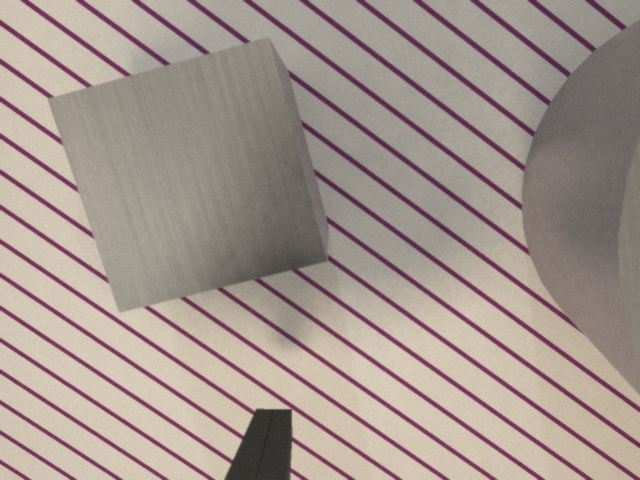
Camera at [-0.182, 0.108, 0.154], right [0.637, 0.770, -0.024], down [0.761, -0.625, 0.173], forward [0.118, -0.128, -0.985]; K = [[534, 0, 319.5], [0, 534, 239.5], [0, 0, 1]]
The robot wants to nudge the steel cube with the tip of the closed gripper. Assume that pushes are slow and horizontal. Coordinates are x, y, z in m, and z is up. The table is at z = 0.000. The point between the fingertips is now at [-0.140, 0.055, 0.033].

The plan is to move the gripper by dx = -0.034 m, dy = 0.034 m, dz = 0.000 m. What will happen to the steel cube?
It slides, and turns counterclockwise by about 20° (seen from above).
